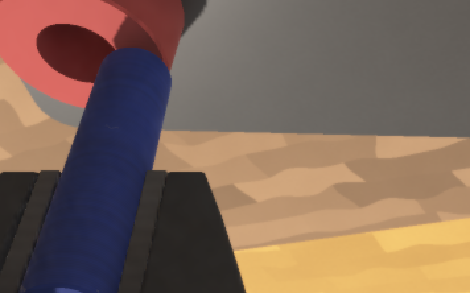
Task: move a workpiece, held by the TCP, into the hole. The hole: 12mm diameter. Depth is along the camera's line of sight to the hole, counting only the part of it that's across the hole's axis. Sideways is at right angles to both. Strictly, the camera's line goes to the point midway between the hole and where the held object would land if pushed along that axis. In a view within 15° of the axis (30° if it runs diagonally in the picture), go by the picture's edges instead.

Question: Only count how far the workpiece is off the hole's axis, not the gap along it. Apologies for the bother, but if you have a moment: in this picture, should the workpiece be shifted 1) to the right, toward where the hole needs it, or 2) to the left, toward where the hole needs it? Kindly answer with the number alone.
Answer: 2
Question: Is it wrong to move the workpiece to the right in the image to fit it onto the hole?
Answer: Yes
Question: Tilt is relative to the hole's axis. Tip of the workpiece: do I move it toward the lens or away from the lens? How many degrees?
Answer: Toward the lens, 20°
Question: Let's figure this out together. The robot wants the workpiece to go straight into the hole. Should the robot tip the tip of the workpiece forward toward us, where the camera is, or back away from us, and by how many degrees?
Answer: Forward toward us, 20 degrees.
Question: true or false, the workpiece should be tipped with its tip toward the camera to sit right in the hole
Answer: true
